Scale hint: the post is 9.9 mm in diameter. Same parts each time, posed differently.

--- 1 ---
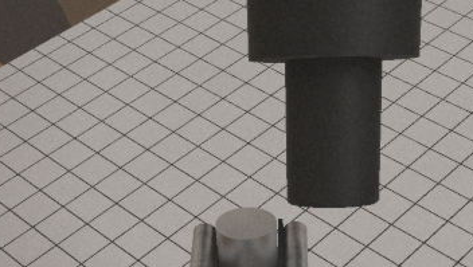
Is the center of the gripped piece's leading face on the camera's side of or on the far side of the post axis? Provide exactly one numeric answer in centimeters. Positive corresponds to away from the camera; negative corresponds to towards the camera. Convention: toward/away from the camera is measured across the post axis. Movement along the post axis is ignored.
+0.1
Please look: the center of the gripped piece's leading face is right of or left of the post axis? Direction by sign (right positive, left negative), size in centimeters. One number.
+1.4

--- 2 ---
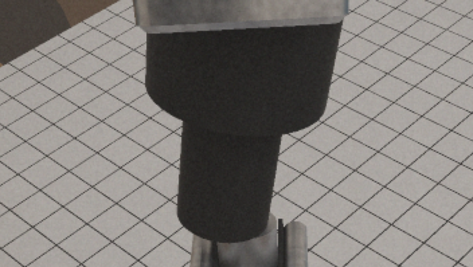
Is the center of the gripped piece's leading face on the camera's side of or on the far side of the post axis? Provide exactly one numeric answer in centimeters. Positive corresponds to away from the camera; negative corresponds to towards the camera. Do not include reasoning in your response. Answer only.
0.0
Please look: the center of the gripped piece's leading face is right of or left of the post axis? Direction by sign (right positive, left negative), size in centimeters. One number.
-0.4

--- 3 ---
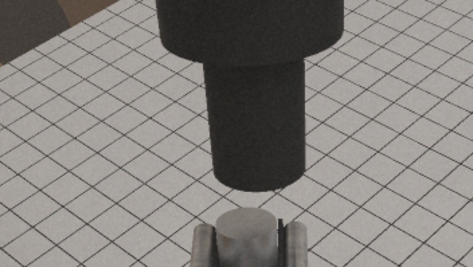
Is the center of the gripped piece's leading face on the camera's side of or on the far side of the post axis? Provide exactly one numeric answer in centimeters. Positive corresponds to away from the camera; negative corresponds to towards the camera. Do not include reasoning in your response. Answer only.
+0.3
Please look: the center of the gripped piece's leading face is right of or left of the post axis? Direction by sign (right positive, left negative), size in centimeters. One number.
+0.3

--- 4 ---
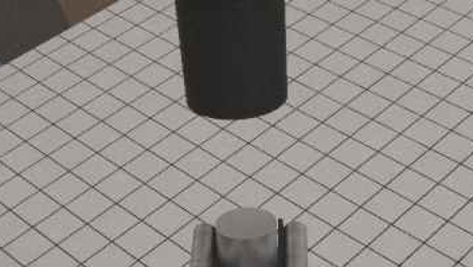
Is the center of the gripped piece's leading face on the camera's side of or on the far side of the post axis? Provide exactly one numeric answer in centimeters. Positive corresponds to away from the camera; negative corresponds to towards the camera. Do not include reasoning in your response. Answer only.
0.0
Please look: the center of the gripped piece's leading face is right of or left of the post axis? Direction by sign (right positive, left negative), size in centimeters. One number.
0.0

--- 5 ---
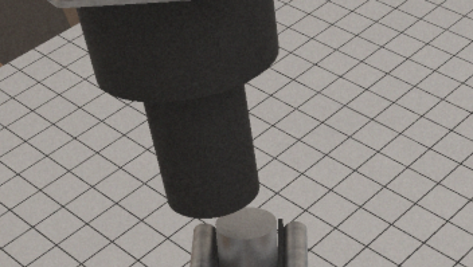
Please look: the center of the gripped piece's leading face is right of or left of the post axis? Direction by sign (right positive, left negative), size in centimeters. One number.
-0.5
